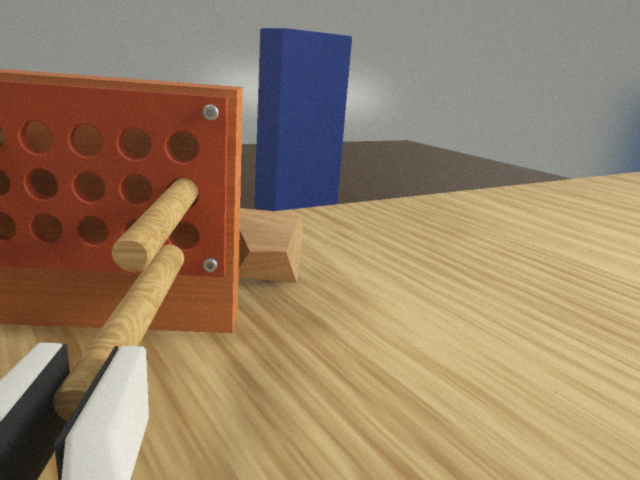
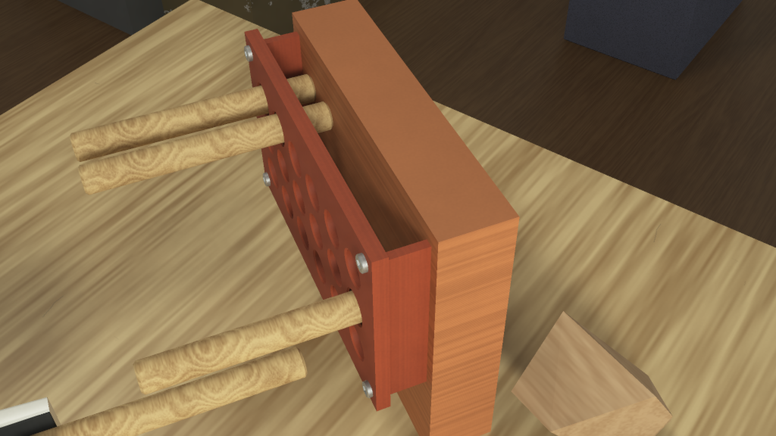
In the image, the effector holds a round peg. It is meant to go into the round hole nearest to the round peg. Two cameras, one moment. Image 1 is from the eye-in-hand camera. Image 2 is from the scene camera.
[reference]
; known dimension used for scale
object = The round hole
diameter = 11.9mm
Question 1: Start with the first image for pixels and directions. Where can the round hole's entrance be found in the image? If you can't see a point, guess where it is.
(183, 236)
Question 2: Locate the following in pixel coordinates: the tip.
(170, 257)
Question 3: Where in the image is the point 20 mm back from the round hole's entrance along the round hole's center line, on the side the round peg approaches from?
(172, 254)
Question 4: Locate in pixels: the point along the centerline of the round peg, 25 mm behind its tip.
(152, 285)
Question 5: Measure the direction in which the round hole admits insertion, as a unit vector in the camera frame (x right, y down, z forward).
[-0.05, -0.33, 0.94]
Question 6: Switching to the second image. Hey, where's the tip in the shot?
(302, 361)
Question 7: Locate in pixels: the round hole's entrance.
(356, 342)
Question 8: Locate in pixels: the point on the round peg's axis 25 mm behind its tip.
(225, 387)
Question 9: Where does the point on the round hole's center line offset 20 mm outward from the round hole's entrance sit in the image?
(296, 362)
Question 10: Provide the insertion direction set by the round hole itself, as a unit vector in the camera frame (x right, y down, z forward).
[0.92, -0.28, 0.27]
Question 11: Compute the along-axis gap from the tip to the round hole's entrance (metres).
0.018
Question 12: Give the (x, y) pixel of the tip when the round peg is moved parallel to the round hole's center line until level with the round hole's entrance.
(355, 343)
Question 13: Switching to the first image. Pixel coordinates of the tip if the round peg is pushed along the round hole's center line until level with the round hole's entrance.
(180, 240)
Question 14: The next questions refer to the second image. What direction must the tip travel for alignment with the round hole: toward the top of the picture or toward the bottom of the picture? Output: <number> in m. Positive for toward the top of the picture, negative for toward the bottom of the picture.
0.000
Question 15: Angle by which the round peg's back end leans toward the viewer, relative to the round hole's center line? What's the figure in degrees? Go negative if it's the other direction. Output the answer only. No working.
0.0
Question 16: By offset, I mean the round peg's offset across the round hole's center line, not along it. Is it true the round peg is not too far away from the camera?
No
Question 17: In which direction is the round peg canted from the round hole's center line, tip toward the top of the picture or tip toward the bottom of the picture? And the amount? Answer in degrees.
0.0°
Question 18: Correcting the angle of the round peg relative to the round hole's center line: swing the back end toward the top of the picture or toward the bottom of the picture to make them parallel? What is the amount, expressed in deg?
0.0°
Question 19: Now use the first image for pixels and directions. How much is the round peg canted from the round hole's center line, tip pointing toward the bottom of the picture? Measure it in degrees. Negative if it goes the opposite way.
0.0
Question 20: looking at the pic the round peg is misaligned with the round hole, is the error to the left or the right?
to the left
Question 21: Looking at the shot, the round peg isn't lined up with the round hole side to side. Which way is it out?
Left
